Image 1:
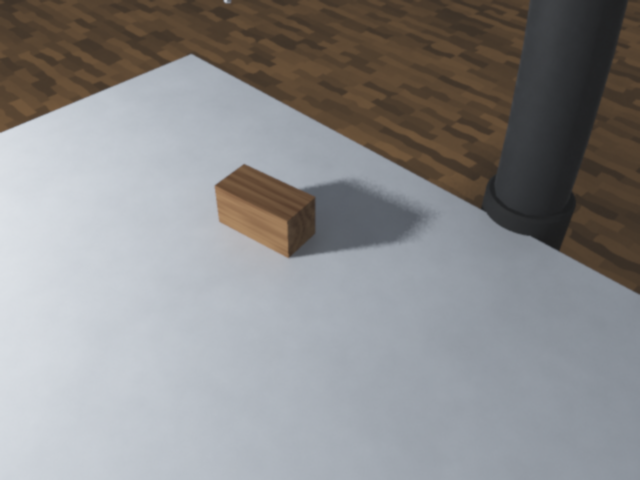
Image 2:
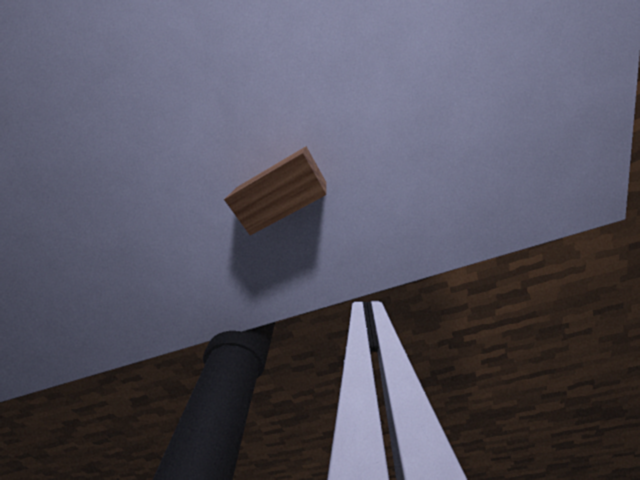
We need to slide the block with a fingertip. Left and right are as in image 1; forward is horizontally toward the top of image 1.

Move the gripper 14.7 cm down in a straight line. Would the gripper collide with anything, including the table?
No.
